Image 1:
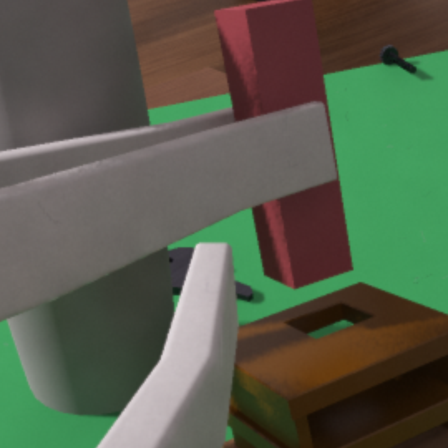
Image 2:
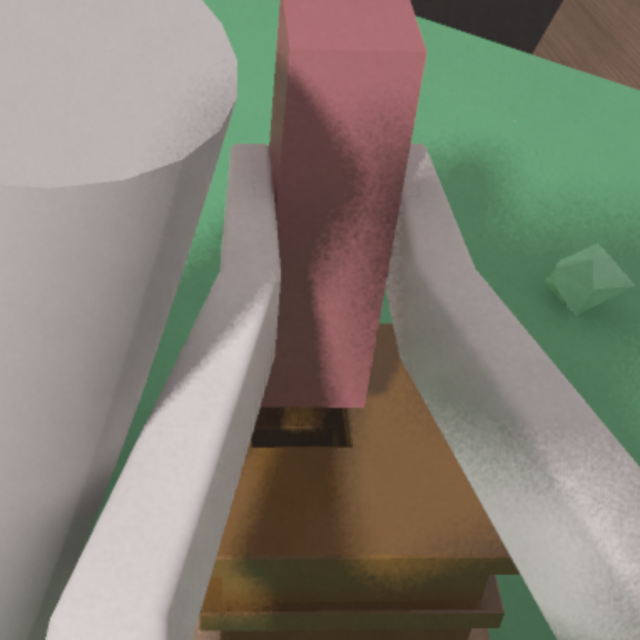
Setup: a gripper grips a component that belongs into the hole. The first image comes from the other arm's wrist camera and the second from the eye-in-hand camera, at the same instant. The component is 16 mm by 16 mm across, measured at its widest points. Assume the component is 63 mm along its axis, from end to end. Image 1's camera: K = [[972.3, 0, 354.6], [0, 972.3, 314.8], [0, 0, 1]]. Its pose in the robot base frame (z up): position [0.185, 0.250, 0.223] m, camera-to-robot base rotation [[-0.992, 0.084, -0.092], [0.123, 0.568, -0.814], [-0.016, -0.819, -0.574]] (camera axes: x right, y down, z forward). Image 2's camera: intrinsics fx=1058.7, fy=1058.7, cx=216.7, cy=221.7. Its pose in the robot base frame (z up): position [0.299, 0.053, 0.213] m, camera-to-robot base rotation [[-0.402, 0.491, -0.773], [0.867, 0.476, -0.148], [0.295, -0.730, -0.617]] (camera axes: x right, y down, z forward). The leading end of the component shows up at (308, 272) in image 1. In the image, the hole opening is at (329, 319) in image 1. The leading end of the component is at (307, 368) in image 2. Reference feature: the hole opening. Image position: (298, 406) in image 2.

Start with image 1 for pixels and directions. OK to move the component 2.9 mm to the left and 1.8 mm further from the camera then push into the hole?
Not yet. That move goes the wrong way. Move the component 2.9 mm to the right and 1.8 mm further from the camera. Then push it straight in.
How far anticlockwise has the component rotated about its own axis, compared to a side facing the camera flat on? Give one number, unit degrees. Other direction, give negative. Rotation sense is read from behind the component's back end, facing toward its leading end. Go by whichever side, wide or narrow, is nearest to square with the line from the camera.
26
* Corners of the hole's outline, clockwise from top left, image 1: (285, 322), (340, 301), (374, 315), (317, 338)
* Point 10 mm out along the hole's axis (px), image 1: (322, 281)
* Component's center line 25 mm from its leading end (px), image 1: (290, 171)
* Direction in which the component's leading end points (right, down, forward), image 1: [0.14, 0.92, 0.36]
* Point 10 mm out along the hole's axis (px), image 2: (302, 366)
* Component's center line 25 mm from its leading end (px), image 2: (322, 249)
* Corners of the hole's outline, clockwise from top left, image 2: (248, 369), (341, 369), (352, 445), (252, 446)
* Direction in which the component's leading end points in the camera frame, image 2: [-0.03, 0.77, 0.63]
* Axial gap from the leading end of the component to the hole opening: 13.5 mm
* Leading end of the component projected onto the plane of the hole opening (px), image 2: (302, 422)
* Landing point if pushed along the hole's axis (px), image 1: (318, 323)
